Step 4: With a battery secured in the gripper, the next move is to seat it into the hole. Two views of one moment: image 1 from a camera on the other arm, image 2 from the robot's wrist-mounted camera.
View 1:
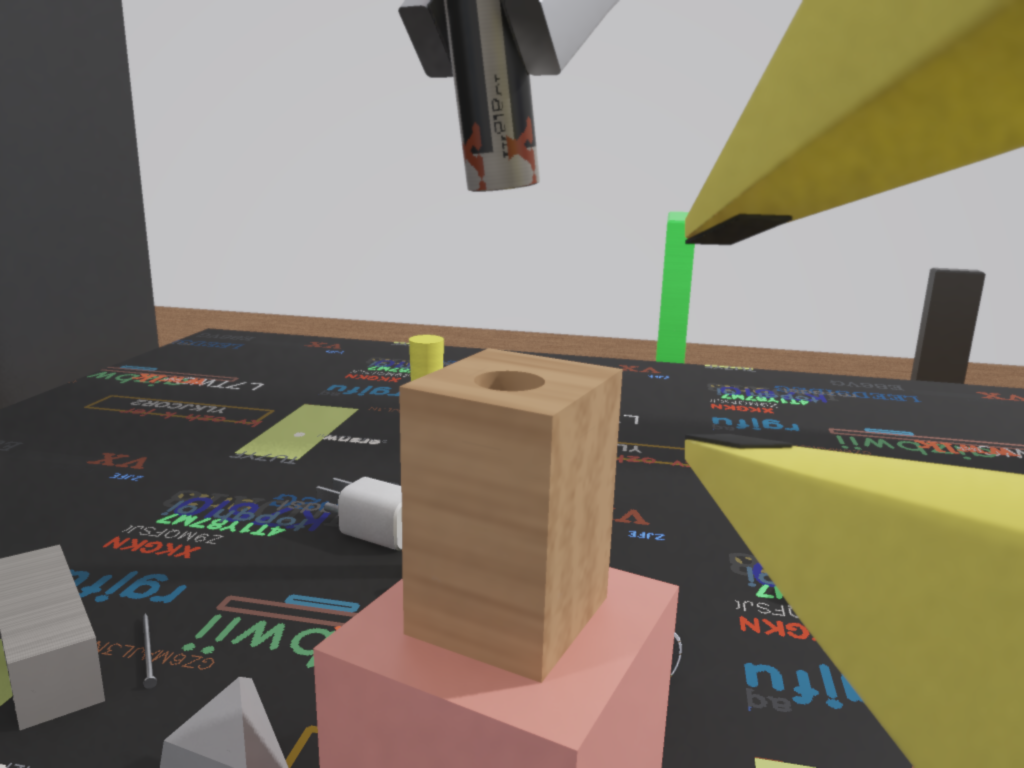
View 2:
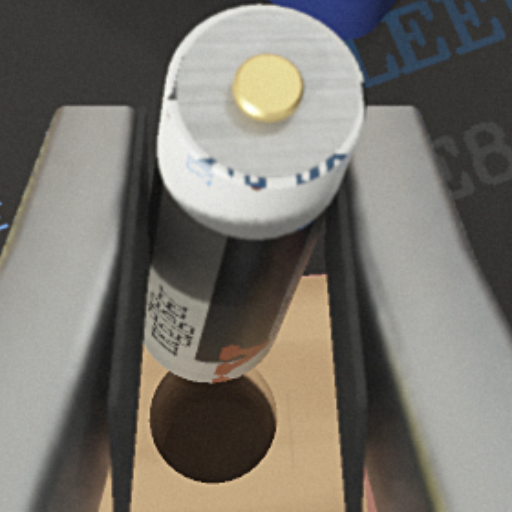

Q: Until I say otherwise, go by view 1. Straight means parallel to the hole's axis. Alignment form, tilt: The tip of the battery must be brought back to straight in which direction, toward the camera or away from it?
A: The tip must be brought back 1.5° toward the camera.

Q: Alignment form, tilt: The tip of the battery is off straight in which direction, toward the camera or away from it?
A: The tip is off straight by 1.5° away from the camera.

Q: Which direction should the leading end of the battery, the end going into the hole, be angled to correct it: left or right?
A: left

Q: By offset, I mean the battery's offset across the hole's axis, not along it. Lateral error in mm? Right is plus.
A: -2.0 mm

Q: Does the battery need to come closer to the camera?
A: No.

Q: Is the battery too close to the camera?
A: Yes.
